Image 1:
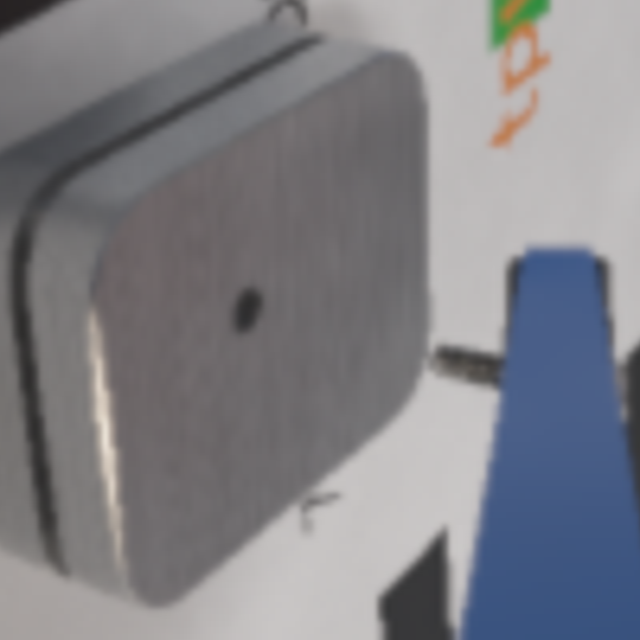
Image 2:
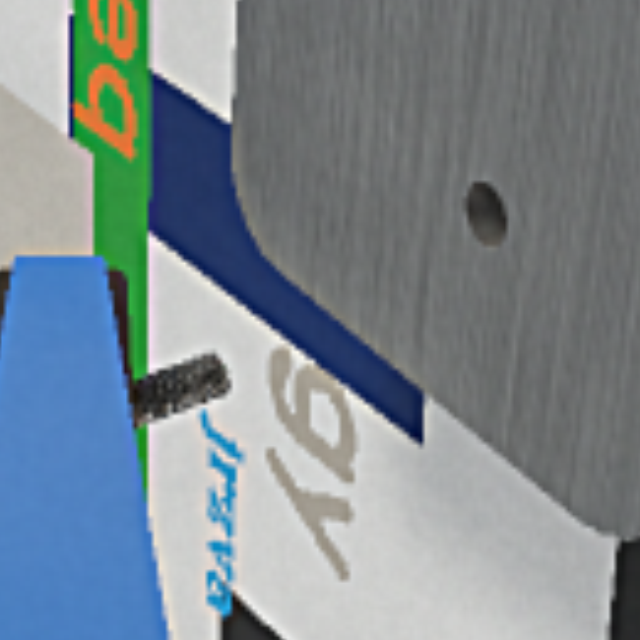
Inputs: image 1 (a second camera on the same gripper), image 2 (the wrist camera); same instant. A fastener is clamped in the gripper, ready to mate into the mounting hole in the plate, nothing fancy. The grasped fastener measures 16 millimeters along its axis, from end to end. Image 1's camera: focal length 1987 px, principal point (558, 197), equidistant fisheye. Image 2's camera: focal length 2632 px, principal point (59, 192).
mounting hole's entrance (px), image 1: (247, 310)
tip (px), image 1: (438, 360)
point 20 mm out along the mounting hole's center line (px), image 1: (433, 364)
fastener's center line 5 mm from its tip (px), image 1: (490, 370)
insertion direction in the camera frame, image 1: [-0.88, -0.21, 0.42]
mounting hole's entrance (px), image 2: (486, 214)
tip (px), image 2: (219, 373)
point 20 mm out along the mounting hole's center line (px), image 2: (229, 281)
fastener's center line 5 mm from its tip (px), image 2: (150, 398)
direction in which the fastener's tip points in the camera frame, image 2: [0.88, -0.29, 0.38]
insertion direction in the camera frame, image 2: [0.88, -0.21, 0.42]
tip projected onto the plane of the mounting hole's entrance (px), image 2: (520, 289)
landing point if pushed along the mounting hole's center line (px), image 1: (216, 295)
